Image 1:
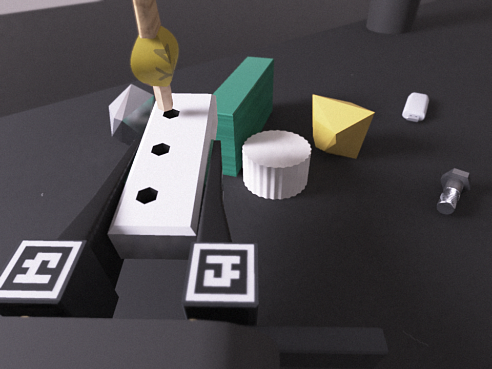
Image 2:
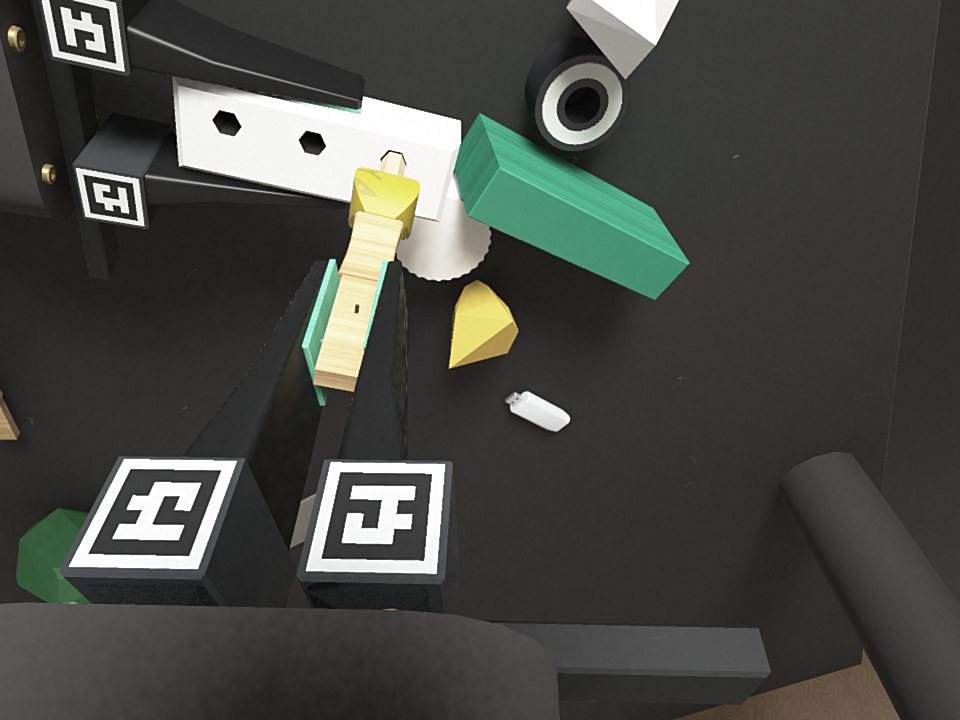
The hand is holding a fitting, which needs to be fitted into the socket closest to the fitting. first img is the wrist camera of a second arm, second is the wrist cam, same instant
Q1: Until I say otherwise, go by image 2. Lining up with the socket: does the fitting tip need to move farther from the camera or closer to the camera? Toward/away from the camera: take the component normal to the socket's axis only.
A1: Farther
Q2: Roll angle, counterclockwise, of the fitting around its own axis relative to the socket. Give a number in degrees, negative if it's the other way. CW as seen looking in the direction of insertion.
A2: 0
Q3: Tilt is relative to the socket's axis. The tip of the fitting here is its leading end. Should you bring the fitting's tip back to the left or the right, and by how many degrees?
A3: The left, 3°
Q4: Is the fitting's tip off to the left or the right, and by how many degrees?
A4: The right, 3°
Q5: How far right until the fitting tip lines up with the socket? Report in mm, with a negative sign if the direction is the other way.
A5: -0.2
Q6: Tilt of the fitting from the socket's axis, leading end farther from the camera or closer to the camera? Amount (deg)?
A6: 1° closer
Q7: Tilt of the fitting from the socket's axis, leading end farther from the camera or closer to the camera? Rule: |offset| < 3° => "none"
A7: none
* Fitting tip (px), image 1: (165, 106)
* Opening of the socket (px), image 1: (171, 113)
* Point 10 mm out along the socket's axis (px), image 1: (166, 91)
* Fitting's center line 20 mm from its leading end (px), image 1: (156, 59)
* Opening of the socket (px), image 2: (393, 162)
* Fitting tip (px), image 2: (394, 162)
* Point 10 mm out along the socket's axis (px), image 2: (390, 180)
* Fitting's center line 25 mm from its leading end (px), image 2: (381, 212)
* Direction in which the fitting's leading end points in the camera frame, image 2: [0.02, -0.71, 0.70]
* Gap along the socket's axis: 3.1 mm
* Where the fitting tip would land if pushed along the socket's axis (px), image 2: (395, 156)
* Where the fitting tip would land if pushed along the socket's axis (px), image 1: (167, 113)
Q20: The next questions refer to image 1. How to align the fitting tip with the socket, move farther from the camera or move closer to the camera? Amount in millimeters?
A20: 0.6 mm closer
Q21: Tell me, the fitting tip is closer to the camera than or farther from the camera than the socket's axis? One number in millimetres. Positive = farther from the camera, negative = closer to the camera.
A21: 0.6
